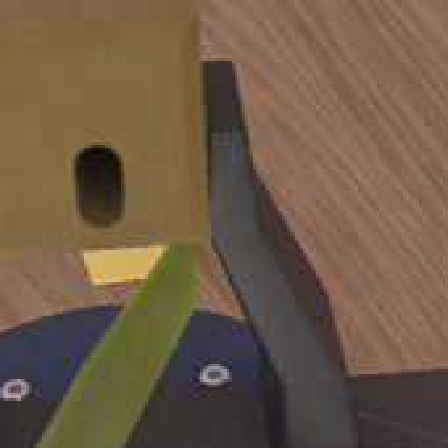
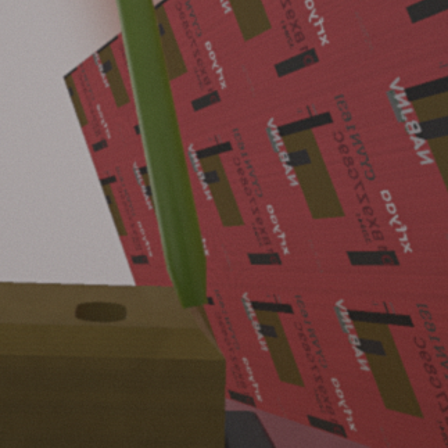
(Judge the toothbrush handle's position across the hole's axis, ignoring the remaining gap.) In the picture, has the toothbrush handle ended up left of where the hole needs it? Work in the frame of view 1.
No
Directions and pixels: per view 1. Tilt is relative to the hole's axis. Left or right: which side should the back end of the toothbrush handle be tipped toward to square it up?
Right
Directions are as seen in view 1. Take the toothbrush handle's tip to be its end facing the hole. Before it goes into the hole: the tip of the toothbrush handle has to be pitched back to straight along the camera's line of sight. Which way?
Toward the lens
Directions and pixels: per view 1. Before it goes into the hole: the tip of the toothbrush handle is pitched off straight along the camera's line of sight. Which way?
Away from the lens
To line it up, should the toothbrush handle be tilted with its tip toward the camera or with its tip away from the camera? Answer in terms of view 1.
Tilt it 11° with its tip toward the camera.
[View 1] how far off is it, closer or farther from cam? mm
farther, 9.9 mm
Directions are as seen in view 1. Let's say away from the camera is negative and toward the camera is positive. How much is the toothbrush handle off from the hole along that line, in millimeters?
-9.9 mm
